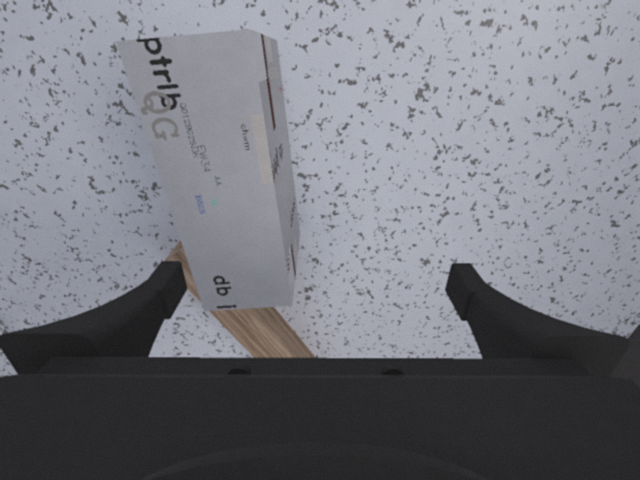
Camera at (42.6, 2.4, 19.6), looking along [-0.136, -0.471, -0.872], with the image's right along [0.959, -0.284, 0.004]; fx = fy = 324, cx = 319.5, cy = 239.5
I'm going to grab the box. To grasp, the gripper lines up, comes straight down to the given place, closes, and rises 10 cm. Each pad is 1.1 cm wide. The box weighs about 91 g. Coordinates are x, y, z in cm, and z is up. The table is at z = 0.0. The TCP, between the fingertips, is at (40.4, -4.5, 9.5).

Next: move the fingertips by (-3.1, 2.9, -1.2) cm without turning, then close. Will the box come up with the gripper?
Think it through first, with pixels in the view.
Open fingertips: (85, 216) and (347, 218)
Their height above the table: 8.3 cm
Way in: clear.
Between the pads: nothing. They close 0.8 cm short of it.
Answer: No
